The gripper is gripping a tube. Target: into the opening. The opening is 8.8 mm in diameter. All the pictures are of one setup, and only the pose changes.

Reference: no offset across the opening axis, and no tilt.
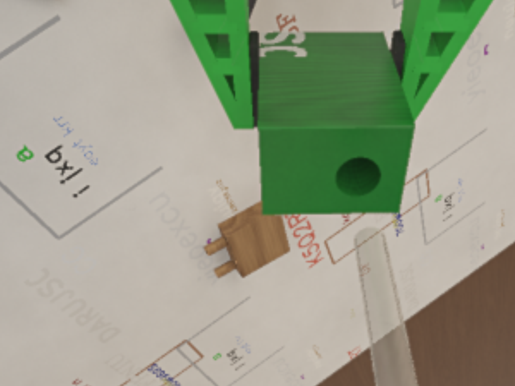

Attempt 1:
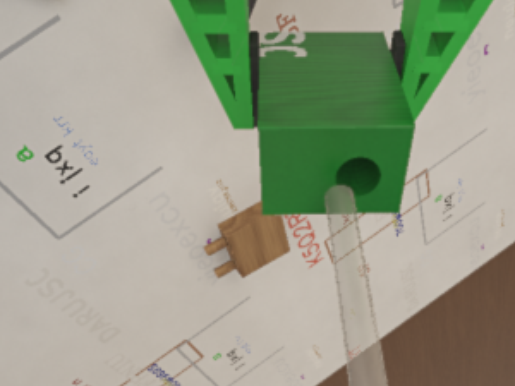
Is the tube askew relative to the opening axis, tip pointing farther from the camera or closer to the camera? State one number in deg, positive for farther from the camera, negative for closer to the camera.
-5.5
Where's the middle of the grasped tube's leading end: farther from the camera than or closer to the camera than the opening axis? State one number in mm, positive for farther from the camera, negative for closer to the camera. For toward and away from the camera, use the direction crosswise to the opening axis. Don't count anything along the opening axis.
0
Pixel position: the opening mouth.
(358, 177)

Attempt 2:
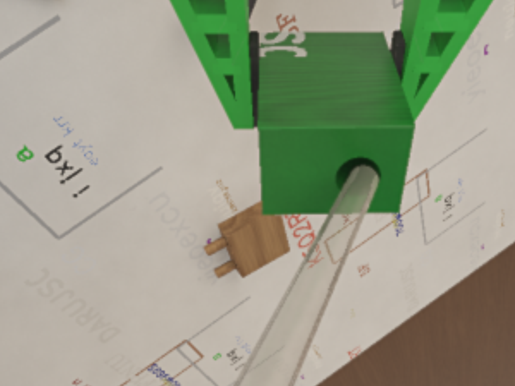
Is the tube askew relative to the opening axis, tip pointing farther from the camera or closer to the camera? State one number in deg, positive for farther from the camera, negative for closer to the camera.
17.7
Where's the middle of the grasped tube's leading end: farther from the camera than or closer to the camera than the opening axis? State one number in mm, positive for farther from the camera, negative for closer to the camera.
-1
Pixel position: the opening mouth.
(358, 177)

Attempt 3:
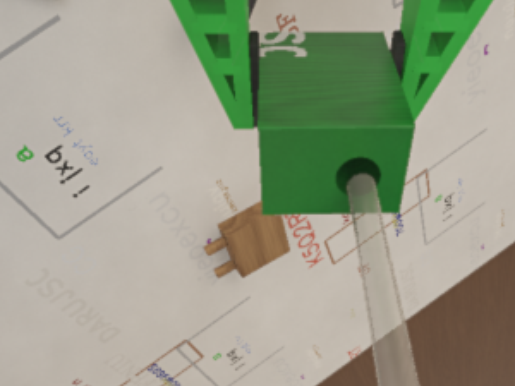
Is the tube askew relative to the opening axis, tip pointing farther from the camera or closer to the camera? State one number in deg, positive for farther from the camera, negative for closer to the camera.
-0.4
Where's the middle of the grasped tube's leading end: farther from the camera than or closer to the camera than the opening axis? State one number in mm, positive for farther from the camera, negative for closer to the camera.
2
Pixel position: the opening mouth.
(358, 177)

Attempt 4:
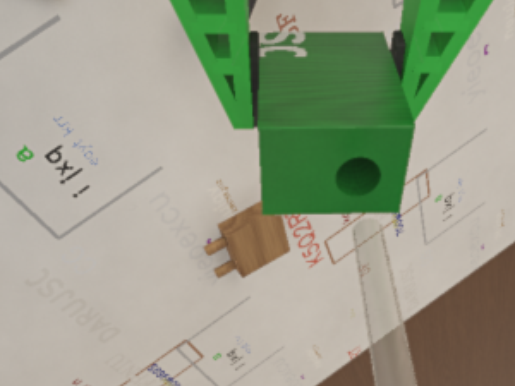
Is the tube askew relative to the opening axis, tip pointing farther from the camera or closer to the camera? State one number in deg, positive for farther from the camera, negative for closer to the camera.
0.0
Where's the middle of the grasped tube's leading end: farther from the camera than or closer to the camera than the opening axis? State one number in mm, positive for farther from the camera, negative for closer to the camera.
1
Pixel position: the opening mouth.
(358, 177)

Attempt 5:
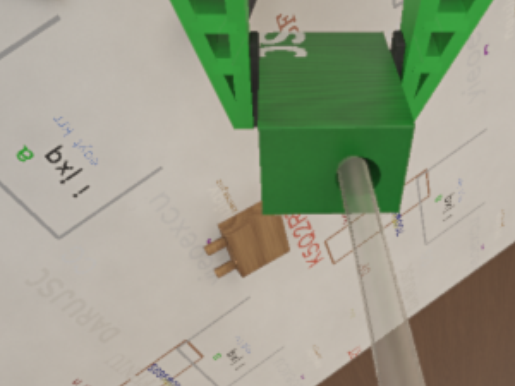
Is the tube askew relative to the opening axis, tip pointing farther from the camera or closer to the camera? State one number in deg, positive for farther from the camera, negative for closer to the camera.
1.5
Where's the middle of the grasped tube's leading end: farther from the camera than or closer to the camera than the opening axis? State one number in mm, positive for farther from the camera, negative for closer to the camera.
-4
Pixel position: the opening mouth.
(358, 177)
